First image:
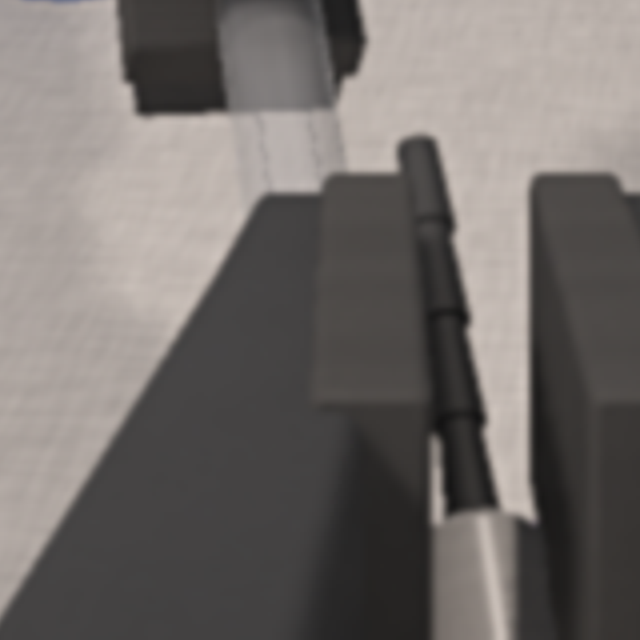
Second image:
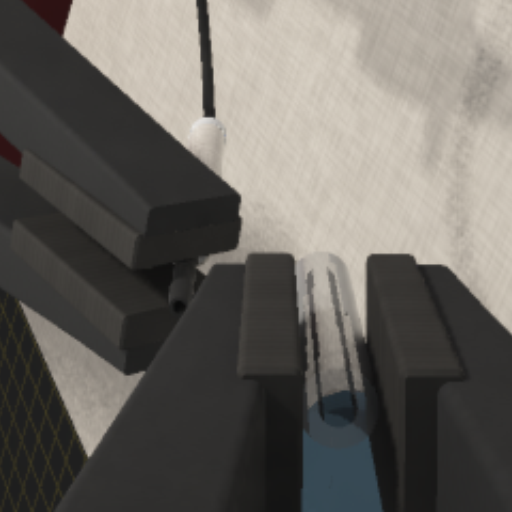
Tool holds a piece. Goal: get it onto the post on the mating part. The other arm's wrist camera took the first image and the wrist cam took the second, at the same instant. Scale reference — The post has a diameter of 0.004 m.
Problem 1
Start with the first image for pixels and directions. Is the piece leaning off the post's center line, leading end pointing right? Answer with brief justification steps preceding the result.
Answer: Leading end at [310, 294]
20 mm back along its center line: [279, 86]
If it were straight, that would be at [290, 88]
The difference has a component of 10.1 px left
At about 11.45 px/mm, that's 10.1 / 11.45 = 0.9 mm
Its back end leans asin(0.9 / 20) = 3° that way, so its leading end points right
Answer: yes
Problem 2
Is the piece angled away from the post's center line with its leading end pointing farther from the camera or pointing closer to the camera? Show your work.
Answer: Leading end at [310, 294]
20 mm back along its center line: [279, 86]
If it were straight, that would be at [290, 88]
The difference has a component of 3.8 px closer to the camera
At about 6.9 px/mm, that's 3.8 / 6.9 = 0.6 mm
Its back end leans asin(0.6 / 20) = 2° that way, so its leading end points farther from the camera
Answer: farther
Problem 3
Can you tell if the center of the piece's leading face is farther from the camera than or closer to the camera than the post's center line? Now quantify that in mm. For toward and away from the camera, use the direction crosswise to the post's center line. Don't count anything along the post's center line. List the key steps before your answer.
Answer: The first image: leading end at [310, 294], post at [417, 146]
The second image: leading end at [320, 280], post at [178, 307]
Let g be the gap along the axis, d the offset away from the first image's camera, and s the offset to the right in the first image
s ≈ -9.5 mm
In the first image it looks -10.1 mm out along the axis: 0.83 g - 0.56 d - 0.02 s = -10.1
In the second image it looks 20.8 mm across the axis (right is positive): 1.0 d - 0.06 s = 20.8
Solving: g = 1.3 mm, d = 20.2 mm
Answer: farther, 20.2 mm
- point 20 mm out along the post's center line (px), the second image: [169, 362]
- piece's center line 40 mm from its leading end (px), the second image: [335, 384]
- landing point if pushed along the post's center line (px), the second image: [320, 277]
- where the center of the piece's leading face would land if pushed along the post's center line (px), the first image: [312, 309]
